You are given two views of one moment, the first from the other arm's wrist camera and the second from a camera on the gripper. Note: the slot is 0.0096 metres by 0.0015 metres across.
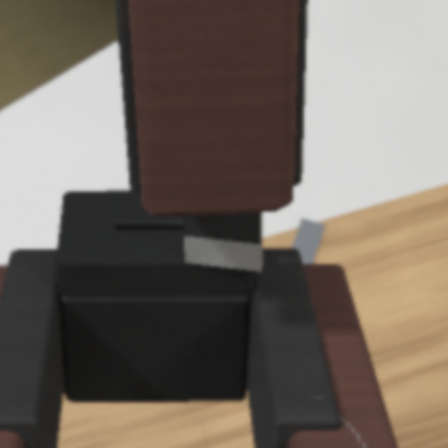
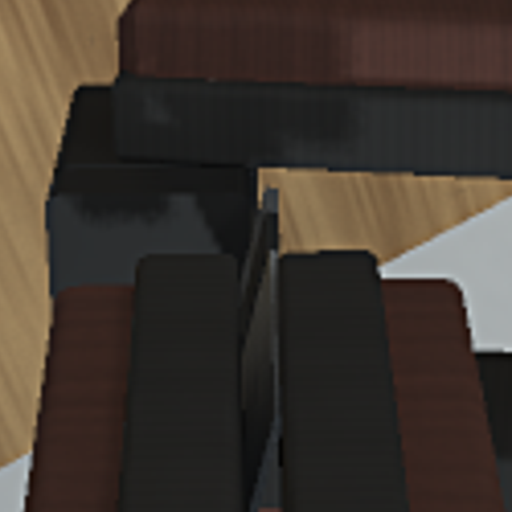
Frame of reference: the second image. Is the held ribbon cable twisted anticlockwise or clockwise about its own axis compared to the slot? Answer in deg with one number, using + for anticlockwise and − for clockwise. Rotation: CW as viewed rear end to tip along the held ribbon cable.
-14

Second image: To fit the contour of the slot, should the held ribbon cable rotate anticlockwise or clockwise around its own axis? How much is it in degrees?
Anticlockwise, 14 deg

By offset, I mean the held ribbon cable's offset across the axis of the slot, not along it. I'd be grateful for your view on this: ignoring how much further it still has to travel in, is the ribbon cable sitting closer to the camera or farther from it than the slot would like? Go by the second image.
closer

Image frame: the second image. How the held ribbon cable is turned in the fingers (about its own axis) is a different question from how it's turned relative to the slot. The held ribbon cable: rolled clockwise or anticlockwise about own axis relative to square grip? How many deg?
Clockwise, 14 deg

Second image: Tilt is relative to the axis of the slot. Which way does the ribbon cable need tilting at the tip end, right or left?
Right

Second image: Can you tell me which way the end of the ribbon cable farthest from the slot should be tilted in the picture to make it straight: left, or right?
Left

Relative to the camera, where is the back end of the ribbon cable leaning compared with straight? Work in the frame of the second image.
Away from the camera

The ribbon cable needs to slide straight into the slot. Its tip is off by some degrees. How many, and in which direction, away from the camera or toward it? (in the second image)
2 degrees, toward the camera.
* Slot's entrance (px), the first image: (154, 225)
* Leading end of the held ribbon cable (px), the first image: (223, 264)
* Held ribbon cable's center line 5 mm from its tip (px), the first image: (223, 231)
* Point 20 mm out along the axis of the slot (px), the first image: (153, 87)
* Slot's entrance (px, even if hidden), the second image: (153, 333)
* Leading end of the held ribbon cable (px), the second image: (257, 239)
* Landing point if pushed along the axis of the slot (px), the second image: (257, 237)
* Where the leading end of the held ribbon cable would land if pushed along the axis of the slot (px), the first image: (223, 266)
